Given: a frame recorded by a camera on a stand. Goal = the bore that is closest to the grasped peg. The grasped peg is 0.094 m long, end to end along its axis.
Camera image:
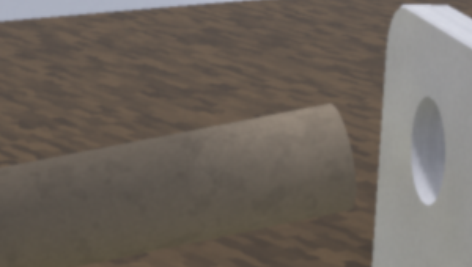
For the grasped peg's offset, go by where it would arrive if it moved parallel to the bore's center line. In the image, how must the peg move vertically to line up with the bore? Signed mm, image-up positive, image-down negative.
+0.7 mm

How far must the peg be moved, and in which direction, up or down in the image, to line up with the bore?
0.7 mm up

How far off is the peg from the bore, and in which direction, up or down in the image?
0.7 mm down

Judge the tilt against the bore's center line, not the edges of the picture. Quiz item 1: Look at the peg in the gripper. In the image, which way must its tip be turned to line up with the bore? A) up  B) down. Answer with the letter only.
B

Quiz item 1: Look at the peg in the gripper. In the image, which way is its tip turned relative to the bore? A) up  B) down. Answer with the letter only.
A

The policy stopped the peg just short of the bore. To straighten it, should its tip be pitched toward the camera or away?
Its tip should be pitched away from the camera.
